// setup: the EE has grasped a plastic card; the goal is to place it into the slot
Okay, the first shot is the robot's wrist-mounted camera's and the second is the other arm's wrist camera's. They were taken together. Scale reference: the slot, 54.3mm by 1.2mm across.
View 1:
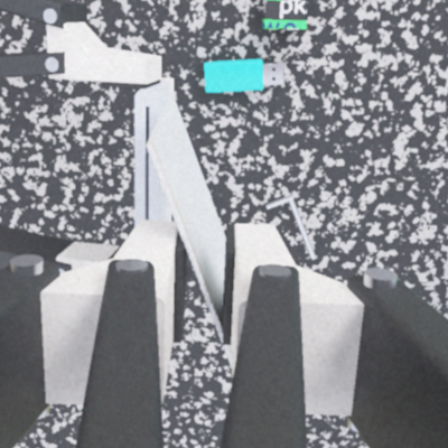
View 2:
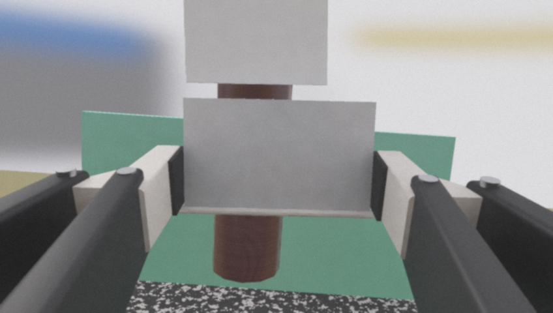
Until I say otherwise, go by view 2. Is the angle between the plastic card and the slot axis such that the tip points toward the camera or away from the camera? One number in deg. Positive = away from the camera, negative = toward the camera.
-2
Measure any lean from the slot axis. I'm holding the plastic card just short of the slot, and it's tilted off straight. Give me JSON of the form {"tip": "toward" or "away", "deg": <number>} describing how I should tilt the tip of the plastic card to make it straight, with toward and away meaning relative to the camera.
{"tip": "away", "deg": 2}
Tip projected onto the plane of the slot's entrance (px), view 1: (202, 173)
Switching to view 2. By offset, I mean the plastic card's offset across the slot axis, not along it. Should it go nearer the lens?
Yes
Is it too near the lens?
No
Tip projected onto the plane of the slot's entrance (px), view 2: (260, 99)
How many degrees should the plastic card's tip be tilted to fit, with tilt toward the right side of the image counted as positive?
-2°
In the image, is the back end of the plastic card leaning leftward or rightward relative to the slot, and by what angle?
Leftward, 2°
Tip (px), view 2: (261, 84)
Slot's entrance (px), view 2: (279, 99)
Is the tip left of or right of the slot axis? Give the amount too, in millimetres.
Left, 6.4 mm
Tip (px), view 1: (202, 177)
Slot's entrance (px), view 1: (147, 193)
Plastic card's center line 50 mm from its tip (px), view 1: (202, 227)
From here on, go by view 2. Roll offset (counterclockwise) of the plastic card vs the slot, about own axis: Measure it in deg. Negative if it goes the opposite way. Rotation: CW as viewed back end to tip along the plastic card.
+21
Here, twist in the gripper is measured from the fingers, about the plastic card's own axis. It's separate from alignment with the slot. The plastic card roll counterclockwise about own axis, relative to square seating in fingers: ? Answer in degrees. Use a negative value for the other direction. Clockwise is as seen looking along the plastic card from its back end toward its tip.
+22
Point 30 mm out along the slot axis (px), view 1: (135, 223)
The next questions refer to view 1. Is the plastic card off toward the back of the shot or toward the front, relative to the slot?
Toward the front
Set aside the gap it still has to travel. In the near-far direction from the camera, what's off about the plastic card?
It's too near the camera.
